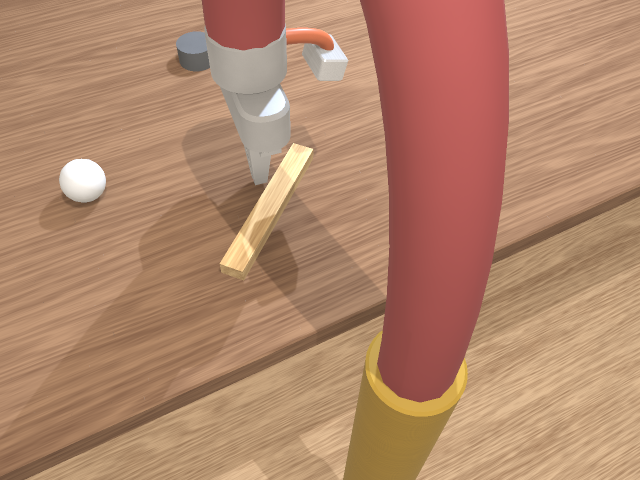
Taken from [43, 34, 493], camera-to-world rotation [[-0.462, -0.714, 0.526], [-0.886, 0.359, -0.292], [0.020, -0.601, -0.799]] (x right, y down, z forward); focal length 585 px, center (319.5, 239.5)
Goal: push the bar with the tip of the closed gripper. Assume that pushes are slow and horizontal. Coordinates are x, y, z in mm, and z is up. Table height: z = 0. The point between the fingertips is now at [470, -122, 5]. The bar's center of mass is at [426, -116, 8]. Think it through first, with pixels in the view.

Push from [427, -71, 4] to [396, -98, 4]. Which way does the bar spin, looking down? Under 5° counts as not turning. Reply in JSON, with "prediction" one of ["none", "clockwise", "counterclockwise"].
Center of mass: [270, 206]
Path: [232, 222] to [267, 234]
Looking along the push, its line passes 33 mm right of the center of mass.
Pushing on the right turns it counterclockwise.
Answer: {"prediction": "counterclockwise"}
